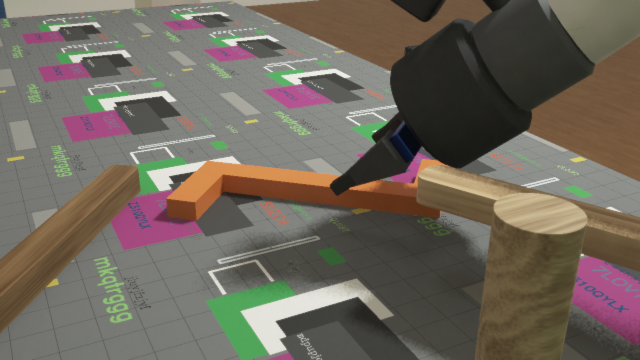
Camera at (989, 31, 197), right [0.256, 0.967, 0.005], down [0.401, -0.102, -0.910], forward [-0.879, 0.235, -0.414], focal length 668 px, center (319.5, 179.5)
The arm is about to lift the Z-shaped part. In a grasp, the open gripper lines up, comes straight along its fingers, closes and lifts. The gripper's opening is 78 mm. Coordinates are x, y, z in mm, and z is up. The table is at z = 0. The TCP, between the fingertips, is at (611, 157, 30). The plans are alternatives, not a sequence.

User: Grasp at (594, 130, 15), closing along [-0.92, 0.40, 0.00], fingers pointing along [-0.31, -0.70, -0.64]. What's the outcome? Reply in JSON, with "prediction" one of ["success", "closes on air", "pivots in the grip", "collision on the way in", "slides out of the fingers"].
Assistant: {"prediction": "slides out of the fingers"}

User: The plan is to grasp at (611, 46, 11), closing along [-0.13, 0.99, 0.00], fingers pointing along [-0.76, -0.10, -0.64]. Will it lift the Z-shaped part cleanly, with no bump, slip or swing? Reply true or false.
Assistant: false

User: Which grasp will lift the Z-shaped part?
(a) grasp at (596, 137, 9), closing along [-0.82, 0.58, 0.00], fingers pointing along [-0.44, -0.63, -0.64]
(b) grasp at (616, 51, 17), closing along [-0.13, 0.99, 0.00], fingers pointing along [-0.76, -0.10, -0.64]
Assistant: (a)

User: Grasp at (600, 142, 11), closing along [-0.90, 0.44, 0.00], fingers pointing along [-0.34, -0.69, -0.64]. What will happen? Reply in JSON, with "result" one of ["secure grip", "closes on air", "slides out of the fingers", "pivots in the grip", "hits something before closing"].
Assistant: {"result": "secure grip"}

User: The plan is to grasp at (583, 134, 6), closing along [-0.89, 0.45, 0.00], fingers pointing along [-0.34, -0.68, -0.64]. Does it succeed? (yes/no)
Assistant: yes

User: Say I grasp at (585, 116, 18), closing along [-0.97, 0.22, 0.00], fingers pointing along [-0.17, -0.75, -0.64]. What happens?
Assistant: The fingers miss it, and close on air.

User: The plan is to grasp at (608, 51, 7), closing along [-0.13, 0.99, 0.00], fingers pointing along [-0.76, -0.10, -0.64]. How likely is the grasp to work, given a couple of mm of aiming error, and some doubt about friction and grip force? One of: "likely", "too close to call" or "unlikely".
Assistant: unlikely

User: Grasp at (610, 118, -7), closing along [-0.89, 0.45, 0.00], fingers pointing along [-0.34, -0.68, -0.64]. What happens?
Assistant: A finger hits the pan on the way in.
